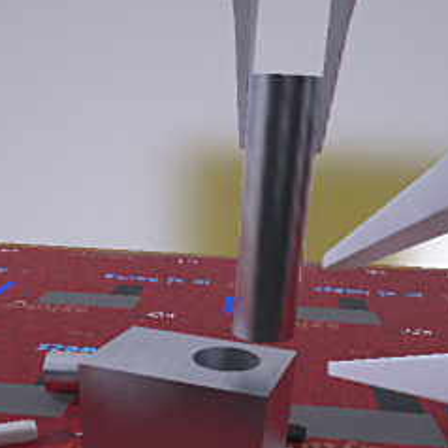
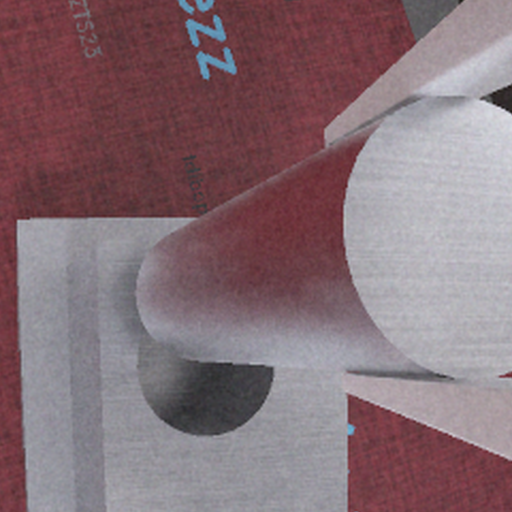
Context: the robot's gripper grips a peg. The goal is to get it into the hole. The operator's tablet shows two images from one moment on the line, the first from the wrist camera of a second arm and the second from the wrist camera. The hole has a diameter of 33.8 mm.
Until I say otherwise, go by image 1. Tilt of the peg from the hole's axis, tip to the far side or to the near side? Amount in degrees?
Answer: 0°
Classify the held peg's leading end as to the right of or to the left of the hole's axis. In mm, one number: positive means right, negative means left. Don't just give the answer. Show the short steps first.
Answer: Tip at (263, 332), hole at (226, 358)
Gap along the axis ≈ 14.3 mm
Pushed straight in, it lands at (260, 360)
Its miss has a component of 34.3 px right
Scale that way ≈ 2.04 px/mm
Offset = 34.3 / 2.04 = 16.8 mm
So: 16.8
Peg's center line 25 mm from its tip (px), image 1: (267, 280)
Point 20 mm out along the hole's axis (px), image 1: (229, 319)
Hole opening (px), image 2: (207, 365)
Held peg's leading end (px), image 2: (202, 293)
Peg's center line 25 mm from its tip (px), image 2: (236, 285)
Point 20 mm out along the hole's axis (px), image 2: (232, 367)
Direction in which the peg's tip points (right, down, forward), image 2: [-0.21, -0.06, 0.98]
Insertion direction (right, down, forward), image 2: [-0.21, -0.06, 0.98]
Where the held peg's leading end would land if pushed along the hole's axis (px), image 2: (186, 296)
